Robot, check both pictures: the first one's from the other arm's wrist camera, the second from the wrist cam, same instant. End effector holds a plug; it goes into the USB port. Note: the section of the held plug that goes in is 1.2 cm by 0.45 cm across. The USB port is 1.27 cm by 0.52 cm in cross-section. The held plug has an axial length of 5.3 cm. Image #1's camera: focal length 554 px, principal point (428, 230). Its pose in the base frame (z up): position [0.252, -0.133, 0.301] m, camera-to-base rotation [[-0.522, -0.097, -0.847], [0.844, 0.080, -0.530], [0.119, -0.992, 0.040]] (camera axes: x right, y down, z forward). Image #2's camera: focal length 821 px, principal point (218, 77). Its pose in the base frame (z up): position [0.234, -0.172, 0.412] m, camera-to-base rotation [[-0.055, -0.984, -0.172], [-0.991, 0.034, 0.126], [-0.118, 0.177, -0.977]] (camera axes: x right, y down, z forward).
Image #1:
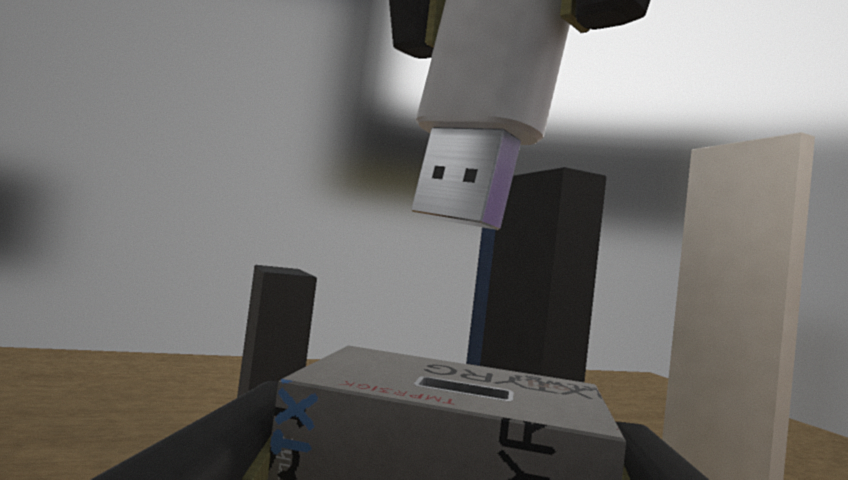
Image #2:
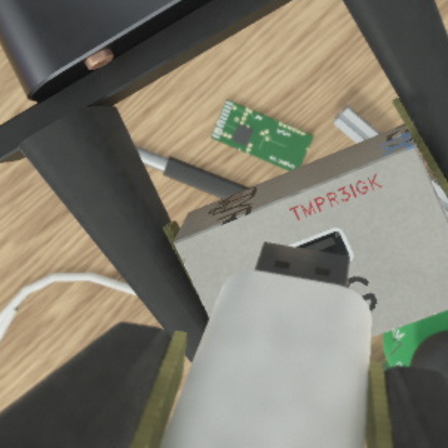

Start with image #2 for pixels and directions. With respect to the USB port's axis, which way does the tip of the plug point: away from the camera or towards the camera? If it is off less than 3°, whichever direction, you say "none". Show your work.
If it were straight, the plug would be seen about 22° from end-on
It's seen about 29° from end-on
Its tail end leans 29 - 22 = 7° away from the camera, so its tip points towards the camera
Answer: Towards

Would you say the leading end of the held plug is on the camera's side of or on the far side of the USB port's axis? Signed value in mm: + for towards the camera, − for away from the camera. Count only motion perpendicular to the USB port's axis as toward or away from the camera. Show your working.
Image #2: tip at (304, 262), USB port at (309, 257)
Image #1: tip at (453, 220), USB port at (464, 388)
Let g be the gap along the axis, d the offset away from image #2's camera, and s the offset to the right in image #2
s ≈ -0.6 mm
In image #2 it looks 0.8 mm out along the axis: 0.37 g + 0.93 d + 0.01 s = 0.8
In image #1 it looks 20.8 mm out along the axis: 0.97 g + 0.21 d + 0.13 s = 20.8
Solving: g = 23.3 mm, d = -8.4 mm
Answer: 8.4

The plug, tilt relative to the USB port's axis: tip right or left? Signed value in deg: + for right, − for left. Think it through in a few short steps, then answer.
Tip at (304, 262)
30 mm back along its center line: (274, 402)
If it were straight, that would be at (297, 376)
The difference has a component of 21.4 px left
At about 9.84 px/mm, that's 21.4 / 9.84 = 2.2 mm
Its tail end leans asin(2.2 / 30) = 4° that way, so its tip points right
Answer: 4

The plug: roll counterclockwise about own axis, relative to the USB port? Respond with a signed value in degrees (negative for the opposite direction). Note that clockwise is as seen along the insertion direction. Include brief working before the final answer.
Across its tip, its midline runs from (261, 255) to (348, 270)
Matched to the USB port, that would run from (265, 275) to (345, 249)
So it's rolled about 31° clockwise
Answer: -31
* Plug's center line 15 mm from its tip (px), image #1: (480, 111)
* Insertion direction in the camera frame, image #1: [-0.12, 0.99, -0.02]
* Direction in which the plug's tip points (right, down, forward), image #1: [-0.24, 0.97, -0.07]
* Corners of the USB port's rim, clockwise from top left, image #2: (268, 257), (338, 229), (350, 257), (281, 284)
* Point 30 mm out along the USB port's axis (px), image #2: (304, 343)
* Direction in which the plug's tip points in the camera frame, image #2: [0.20, -0.27, 0.94]
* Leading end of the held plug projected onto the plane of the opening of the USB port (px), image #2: (308, 208)
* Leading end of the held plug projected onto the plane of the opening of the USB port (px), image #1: (432, 398)

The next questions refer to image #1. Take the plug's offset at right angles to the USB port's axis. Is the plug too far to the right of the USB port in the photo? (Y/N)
N

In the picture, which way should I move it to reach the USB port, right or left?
right

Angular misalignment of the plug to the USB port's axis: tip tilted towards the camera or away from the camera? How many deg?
Towards, 3°

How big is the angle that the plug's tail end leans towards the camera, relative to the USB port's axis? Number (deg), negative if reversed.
-3
